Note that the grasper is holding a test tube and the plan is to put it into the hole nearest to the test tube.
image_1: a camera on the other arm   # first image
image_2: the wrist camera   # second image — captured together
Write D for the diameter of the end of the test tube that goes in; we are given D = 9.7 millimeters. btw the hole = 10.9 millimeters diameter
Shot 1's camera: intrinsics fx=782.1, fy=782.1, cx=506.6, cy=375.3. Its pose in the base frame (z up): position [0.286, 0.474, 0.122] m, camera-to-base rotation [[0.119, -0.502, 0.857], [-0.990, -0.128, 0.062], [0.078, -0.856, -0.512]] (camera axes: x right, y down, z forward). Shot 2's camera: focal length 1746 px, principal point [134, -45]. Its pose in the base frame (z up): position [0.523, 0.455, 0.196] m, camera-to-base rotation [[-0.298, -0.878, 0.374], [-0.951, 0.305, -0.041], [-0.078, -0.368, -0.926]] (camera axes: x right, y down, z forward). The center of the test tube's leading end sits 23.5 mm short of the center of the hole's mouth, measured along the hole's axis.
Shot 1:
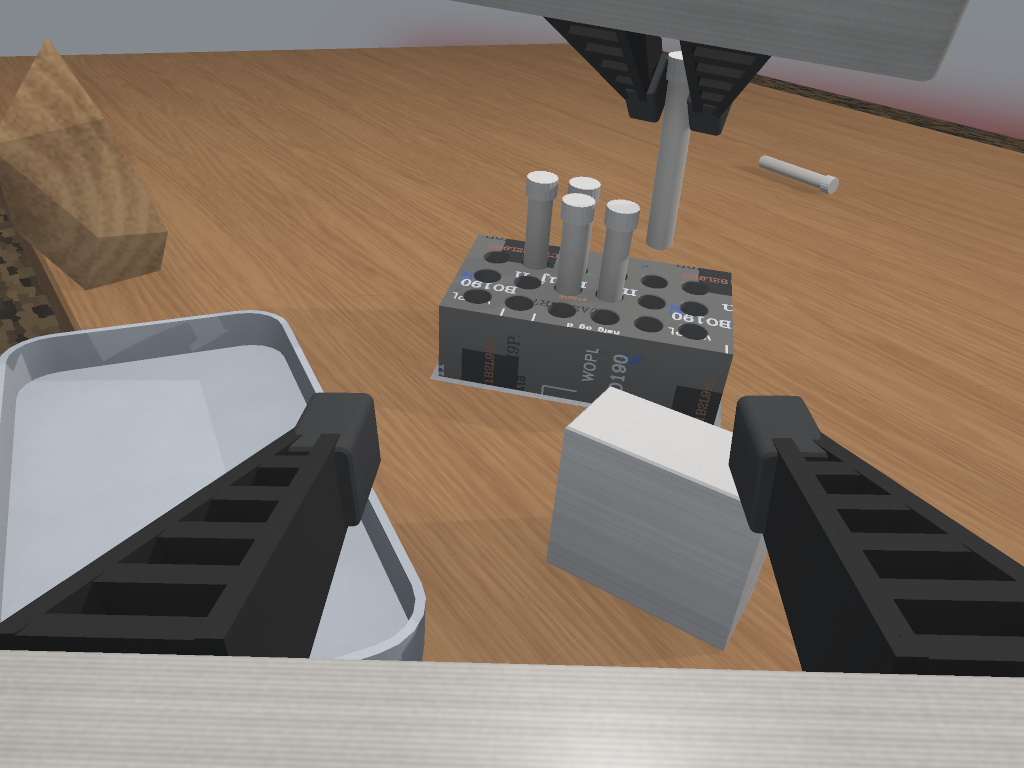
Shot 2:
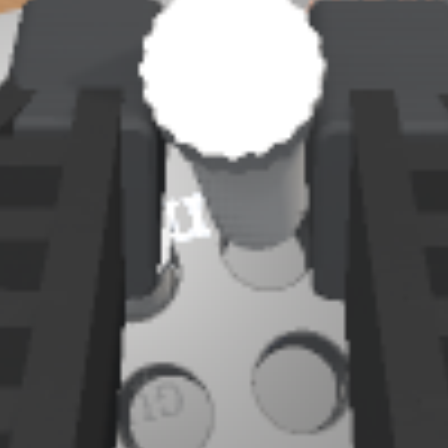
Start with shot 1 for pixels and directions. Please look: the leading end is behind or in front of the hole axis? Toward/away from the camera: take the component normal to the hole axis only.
Behind

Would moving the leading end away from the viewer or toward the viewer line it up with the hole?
Toward
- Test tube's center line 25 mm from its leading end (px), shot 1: [668, 179]
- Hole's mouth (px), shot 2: [268, 240]
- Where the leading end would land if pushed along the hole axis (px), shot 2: [253, 231]
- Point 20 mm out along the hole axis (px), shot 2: [272, 218]
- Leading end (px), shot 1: [658, 244]
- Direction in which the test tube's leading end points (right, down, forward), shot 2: [0.09, 0.27, 0.96]
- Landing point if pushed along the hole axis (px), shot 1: [648, 299]

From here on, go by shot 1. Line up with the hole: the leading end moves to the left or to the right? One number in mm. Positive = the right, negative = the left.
1

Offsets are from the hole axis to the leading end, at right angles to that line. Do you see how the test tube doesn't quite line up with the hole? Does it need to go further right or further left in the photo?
It needs to go further right.
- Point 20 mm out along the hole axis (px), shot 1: [660, 255]
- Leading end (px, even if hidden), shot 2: [256, 203]
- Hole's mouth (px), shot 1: [651, 301]

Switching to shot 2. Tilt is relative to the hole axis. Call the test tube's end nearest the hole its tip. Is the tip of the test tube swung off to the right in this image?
Yes.
